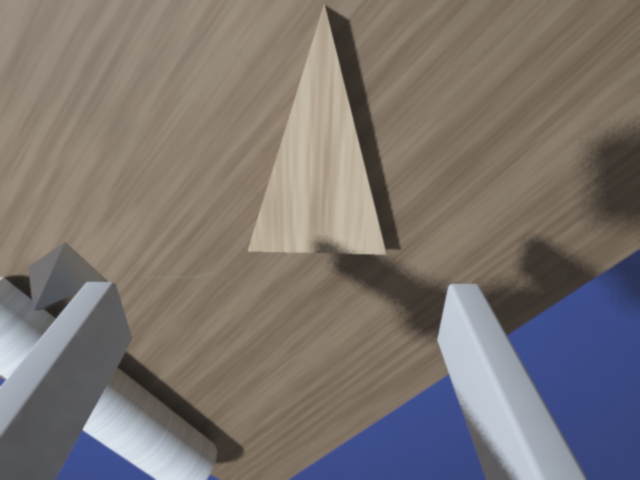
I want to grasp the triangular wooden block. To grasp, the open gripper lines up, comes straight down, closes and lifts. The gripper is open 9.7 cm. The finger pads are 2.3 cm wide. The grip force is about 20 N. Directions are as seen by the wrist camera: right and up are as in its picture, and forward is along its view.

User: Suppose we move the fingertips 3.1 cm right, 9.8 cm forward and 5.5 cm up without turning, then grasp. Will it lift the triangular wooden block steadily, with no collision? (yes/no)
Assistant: no

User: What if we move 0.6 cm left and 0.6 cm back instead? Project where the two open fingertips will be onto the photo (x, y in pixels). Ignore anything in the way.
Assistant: (93, 316) and (426, 317)

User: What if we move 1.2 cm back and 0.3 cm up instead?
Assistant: (103, 309) and (455, 310)
